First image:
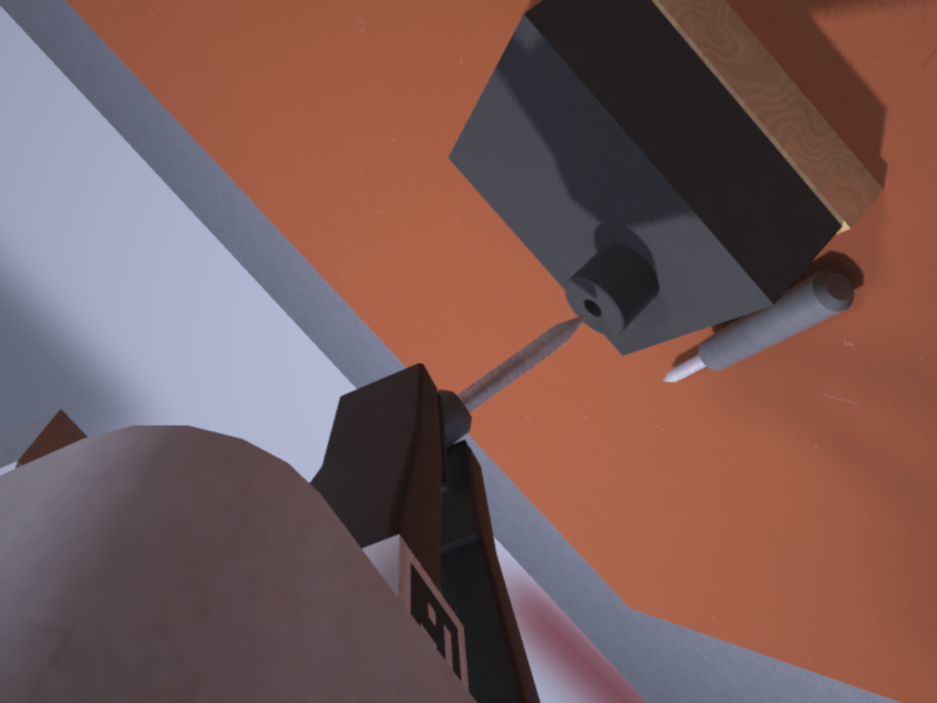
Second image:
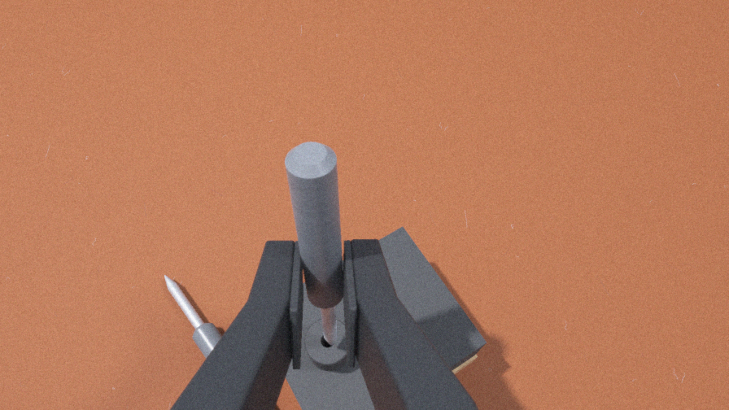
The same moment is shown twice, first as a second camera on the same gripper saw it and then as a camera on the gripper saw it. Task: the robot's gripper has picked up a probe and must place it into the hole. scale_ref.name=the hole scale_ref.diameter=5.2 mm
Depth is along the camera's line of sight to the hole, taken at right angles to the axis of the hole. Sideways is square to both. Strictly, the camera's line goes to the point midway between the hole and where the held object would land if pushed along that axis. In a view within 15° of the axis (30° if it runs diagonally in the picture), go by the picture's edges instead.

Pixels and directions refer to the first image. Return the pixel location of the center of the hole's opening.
(592, 308)
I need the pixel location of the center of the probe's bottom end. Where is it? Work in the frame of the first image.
(585, 315)
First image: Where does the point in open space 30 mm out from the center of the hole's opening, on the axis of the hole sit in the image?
(504, 394)
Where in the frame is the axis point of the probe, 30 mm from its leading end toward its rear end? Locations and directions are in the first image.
(478, 393)
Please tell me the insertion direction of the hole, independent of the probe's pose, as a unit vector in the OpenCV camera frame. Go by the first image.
[0.69, -0.65, 0.32]
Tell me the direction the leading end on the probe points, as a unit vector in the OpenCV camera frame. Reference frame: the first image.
[0.81, -0.57, 0.14]
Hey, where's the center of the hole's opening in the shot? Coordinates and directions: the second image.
(327, 340)
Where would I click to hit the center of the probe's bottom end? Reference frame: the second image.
(331, 344)
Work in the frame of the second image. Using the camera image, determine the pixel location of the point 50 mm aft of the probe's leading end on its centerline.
(322, 266)
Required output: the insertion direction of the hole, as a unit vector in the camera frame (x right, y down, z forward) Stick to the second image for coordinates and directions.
[0.01, 0.47, 0.88]
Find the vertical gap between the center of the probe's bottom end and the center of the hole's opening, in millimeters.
4.2 mm
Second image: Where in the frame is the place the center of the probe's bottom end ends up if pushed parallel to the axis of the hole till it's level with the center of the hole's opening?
(332, 347)
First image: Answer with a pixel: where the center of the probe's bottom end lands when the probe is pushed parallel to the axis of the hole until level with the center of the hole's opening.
(597, 304)
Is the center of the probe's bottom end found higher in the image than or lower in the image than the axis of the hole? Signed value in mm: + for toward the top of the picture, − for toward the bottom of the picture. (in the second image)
-2.4
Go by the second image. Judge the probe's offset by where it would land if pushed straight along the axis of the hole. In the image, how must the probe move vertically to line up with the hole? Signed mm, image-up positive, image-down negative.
+2.4 mm
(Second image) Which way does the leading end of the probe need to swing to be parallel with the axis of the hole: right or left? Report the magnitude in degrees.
0°
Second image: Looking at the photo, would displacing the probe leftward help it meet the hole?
Yes
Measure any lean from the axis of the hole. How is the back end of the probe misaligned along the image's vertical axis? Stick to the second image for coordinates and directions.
Tilted up
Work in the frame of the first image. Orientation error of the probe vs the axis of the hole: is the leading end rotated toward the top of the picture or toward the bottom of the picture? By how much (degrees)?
Down, 8°
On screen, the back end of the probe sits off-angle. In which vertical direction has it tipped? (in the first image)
Up
